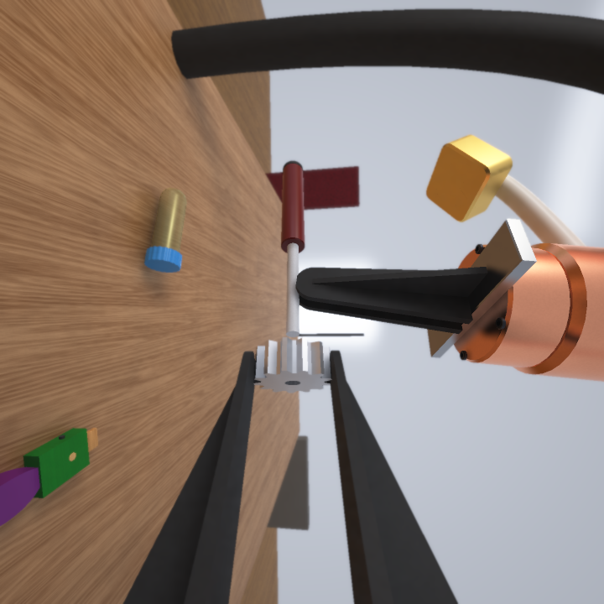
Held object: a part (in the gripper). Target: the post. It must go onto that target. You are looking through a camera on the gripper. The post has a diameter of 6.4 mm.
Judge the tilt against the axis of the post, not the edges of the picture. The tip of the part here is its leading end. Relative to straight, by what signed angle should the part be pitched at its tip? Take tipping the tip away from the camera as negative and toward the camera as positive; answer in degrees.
-2°
